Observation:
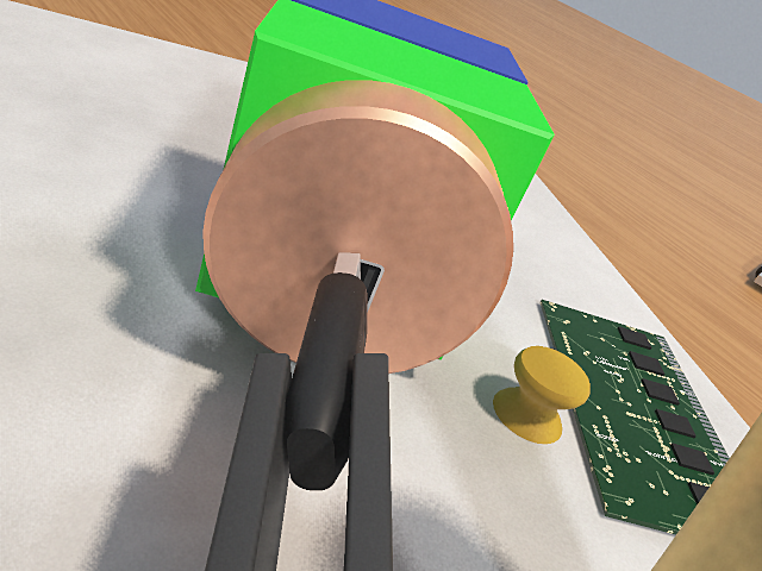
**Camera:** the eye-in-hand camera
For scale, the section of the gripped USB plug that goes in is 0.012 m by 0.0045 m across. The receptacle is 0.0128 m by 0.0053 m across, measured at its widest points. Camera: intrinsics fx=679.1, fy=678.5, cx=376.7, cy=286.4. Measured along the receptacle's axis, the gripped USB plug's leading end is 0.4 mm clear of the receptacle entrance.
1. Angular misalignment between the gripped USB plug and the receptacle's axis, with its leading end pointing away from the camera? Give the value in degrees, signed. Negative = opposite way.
1
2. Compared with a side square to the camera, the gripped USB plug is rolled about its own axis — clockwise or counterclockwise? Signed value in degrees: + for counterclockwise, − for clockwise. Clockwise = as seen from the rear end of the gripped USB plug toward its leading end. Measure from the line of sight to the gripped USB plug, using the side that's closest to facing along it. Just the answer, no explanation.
11
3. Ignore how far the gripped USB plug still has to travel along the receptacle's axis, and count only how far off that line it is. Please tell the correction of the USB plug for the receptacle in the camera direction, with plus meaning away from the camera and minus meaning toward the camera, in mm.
+2.8 mm
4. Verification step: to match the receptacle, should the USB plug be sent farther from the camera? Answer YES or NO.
YES
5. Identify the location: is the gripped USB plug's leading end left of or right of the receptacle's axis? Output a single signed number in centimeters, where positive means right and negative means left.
-0.24
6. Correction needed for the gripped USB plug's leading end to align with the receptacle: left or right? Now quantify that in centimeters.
Right, 0.24 cm
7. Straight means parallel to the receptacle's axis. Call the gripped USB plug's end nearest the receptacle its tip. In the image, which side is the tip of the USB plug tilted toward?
Right
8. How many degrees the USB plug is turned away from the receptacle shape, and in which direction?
19° counterclockwise
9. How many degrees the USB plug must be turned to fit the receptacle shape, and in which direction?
19° clockwise
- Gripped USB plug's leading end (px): [349, 277]
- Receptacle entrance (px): [360, 289]
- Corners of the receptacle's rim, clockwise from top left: [357, 260], [382, 268], [362, 315], [339, 309]
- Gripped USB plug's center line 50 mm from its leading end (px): [312, 455]
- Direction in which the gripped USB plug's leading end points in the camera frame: [0.07, -0.52, 0.85]
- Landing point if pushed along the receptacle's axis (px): [349, 276]
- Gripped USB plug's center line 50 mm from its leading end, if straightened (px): [331, 461]
